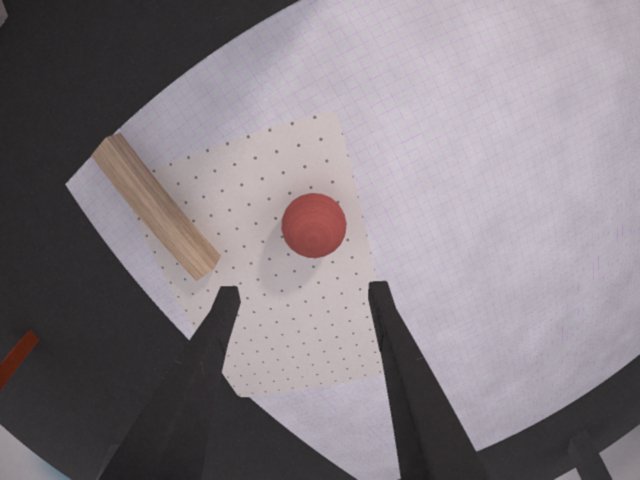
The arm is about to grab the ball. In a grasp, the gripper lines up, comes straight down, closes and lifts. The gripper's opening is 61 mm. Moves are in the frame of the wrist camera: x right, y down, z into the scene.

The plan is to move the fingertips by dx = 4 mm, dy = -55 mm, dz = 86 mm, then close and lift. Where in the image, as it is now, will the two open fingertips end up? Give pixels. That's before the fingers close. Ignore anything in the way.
(273, 200) and (356, 196)

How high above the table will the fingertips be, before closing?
29 mm

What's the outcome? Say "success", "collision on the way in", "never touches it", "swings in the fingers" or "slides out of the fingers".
slides out of the fingers

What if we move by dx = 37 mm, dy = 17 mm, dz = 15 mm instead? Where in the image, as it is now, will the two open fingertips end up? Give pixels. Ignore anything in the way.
(317, 322) and (430, 315)

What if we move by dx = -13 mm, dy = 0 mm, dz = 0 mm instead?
(214, 293) and (341, 290)

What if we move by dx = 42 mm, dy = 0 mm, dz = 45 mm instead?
(325, 283) and (422, 278)

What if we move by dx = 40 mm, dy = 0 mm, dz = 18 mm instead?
(323, 289) and (435, 283)

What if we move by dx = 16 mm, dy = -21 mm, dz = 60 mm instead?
(284, 247) and (378, 243)

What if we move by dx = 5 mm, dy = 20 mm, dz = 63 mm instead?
(270, 308) and (361, 305)

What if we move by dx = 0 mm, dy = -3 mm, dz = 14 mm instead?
(246, 284) and (364, 280)

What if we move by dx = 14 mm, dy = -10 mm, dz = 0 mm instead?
(268, 274) and (397, 269)
